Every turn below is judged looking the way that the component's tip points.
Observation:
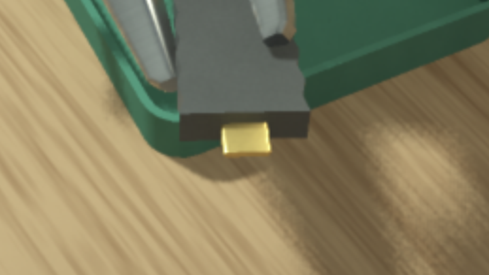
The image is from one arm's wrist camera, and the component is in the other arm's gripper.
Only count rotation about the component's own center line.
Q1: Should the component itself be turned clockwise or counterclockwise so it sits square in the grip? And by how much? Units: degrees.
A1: clockwise, 28°
